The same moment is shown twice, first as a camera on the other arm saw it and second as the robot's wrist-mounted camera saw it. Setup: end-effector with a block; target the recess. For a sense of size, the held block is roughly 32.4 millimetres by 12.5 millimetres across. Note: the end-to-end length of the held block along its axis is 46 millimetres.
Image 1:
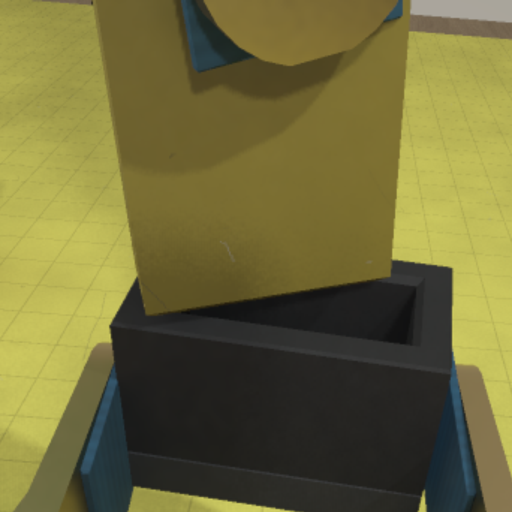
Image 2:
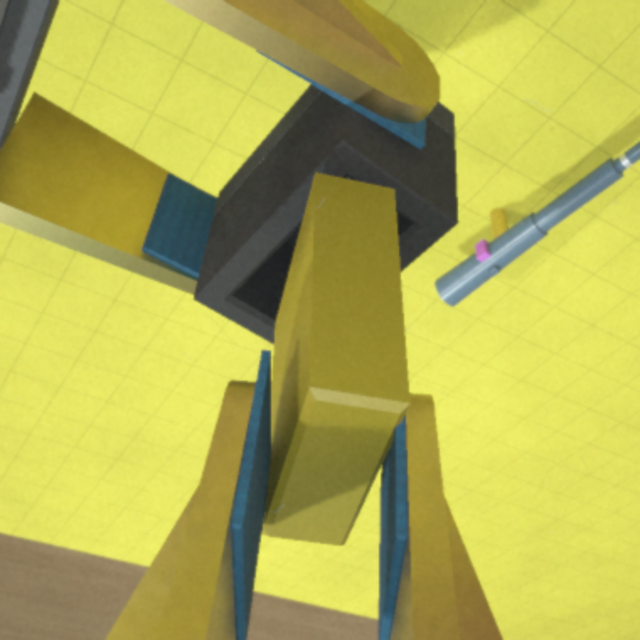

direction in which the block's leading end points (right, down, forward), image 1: [0.00, 0.78, 0.62]
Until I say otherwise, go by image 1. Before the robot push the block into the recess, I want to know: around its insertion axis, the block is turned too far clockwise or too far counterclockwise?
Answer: Too far counterclockwise
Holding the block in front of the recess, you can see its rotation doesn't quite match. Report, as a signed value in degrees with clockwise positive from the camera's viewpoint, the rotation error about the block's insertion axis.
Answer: -24.3 degrees
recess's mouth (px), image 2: (318, 265)
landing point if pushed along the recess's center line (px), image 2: (331, 248)
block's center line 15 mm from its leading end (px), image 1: (257, 173)
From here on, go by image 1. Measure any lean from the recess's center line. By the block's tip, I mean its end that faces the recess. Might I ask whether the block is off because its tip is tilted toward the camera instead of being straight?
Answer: Yes
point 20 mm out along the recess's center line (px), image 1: (301, 158)
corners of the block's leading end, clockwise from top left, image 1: (144, 273), (355, 242), (380, 280), (153, 316)
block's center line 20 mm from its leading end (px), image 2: (330, 342)
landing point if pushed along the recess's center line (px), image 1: (261, 290)
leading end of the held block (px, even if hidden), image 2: (330, 257)
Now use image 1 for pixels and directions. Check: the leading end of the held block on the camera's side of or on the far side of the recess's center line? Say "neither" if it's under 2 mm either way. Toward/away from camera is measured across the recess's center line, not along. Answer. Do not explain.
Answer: neither
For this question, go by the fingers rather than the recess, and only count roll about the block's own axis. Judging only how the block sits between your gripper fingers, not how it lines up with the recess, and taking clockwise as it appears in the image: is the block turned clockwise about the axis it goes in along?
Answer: Yes
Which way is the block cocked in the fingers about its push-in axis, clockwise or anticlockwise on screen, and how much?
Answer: clockwise, 11.0°
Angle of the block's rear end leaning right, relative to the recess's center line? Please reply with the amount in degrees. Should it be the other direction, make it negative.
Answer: -3.5
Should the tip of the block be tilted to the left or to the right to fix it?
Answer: The tip should be tilted to the left.
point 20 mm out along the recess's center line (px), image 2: (308, 350)
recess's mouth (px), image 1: (293, 292)
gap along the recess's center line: 2.3 mm
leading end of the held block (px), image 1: (261, 276)
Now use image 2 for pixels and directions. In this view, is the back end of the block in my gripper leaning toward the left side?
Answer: No
